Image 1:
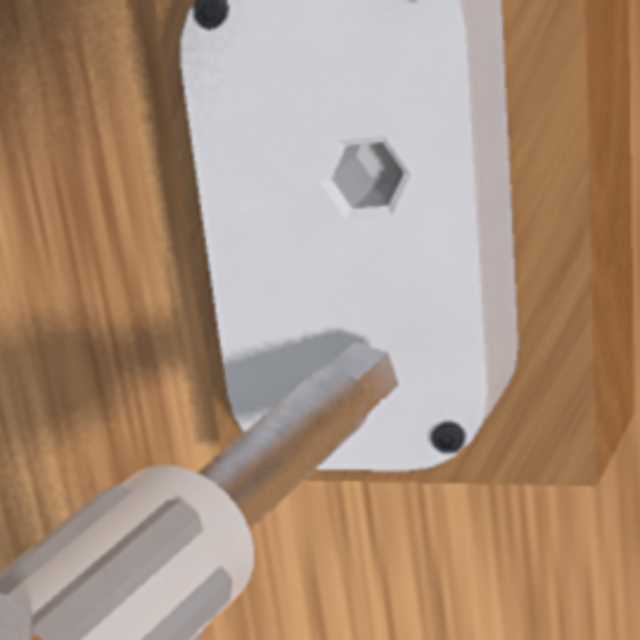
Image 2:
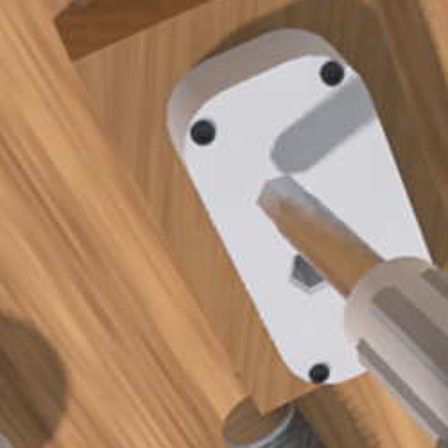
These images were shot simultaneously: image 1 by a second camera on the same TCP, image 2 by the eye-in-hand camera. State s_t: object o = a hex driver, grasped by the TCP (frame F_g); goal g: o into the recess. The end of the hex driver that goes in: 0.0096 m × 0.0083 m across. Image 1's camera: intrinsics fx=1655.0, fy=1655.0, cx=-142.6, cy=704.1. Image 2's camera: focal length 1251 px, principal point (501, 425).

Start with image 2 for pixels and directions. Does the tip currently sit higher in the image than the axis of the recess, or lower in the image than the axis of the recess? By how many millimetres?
22 mm higher
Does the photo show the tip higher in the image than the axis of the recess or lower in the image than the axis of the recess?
higher
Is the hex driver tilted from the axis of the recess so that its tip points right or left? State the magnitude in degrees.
7° left
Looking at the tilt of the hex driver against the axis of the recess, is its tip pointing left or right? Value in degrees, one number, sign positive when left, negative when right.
7
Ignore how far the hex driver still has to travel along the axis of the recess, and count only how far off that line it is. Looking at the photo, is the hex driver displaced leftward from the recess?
Yes
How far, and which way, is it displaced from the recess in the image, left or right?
8 mm left
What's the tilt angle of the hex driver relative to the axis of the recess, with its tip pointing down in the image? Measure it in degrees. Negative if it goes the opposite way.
1
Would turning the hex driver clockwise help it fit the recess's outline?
No.
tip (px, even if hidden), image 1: (367, 373)
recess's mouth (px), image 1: (364, 178)
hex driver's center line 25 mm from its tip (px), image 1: (281, 450)
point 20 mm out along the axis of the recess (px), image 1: (313, 230)
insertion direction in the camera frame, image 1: [0.53, -0.54, 0.66]
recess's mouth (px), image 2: (314, 269)
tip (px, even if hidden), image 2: (278, 196)
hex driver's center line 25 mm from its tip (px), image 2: (333, 249)
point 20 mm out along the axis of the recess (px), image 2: (344, 315)
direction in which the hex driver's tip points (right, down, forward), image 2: [-0.51, -0.50, 0.71]
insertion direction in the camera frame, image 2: [-0.40, -0.55, 0.74]
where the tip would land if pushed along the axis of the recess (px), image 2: (265, 176)
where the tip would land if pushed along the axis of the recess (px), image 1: (389, 345)
